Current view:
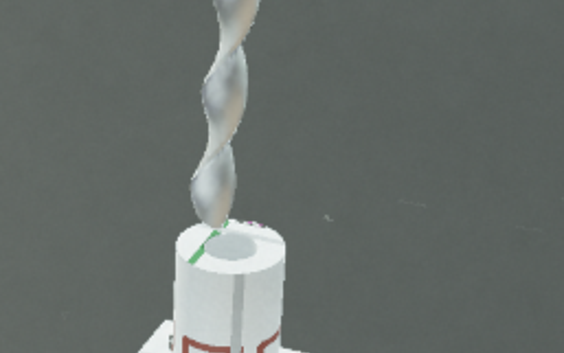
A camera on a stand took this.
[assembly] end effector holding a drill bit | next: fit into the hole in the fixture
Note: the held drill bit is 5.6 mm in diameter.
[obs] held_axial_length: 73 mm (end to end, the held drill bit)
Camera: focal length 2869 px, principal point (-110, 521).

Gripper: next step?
Swing the drill bit's top 4° left and 7° farther from the camera, pivoting on its bottom. Shift the drill bit 2.9 mm right and 3.1 mm farther from the camera. Then push it straight in.
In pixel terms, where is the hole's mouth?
(230, 246)
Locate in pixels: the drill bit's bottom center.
(209, 216)
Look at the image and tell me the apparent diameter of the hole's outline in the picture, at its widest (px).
54 px
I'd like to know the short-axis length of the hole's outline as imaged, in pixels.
27 px
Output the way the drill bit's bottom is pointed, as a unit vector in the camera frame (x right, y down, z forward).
[-0.03, 0.74, 0.67]
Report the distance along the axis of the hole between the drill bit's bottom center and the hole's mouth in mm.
5.9 mm
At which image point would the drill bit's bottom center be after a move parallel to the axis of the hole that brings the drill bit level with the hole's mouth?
(207, 257)
